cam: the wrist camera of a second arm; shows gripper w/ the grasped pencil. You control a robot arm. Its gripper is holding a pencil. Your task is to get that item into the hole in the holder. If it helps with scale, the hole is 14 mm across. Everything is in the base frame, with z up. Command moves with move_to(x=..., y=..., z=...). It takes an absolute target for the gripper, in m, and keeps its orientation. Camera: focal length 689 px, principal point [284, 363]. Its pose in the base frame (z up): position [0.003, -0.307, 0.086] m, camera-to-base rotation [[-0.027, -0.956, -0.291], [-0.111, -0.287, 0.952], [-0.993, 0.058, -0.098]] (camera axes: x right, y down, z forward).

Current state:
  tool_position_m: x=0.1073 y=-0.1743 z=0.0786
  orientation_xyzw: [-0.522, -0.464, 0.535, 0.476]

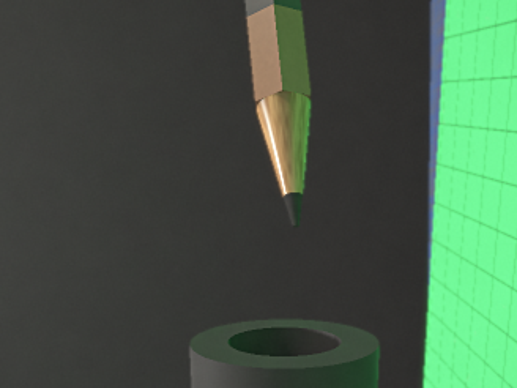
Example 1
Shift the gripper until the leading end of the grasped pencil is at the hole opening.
move_to(x=0.0932, y=-0.1724, z=0.0801)
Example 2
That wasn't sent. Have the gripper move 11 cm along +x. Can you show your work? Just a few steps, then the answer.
Now at x=0.1073 y=-0.1743 z=0.0786
Move by x=0.1100 y=0.0000 z=0.0000
x: 0.1073 + 0.1100 = 0.2173
y: -0.1743 + 0.0000 = -0.1743
z: 0.0786 + 0.0000 = 0.0786
=> move_to(x=0.2173, y=-0.1743, z=0.0786)
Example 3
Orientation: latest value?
[-0.522, -0.464, 0.535, 0.476]
